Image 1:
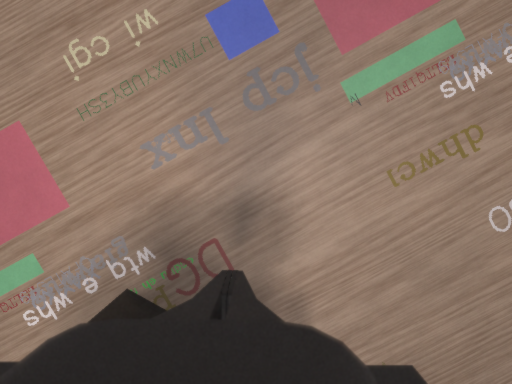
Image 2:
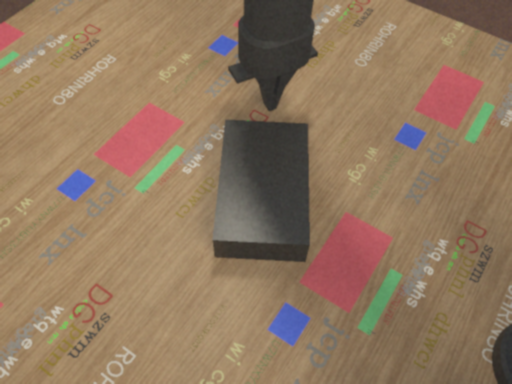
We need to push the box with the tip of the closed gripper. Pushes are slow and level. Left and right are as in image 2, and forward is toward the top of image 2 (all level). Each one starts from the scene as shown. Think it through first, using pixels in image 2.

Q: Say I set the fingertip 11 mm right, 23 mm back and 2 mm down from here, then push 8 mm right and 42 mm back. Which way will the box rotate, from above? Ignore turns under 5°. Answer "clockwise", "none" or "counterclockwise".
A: Center of mass: (263, 187)
Path: (279, 124) to (288, 155)
Looking along the push, its line passes 34 mm left of the center of mass.
Pushing on the left turns it clockwise.
Answer: clockwise

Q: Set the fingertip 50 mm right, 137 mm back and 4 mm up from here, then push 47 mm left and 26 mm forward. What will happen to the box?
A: Center of mass: (263, 187)
Path: (324, 212) to (274, 189)
Looking along the push, its line passes 2 mm right of the center of mass.
That leaves almost no lever to turn it.
Answer: It slides along with almost no turn.
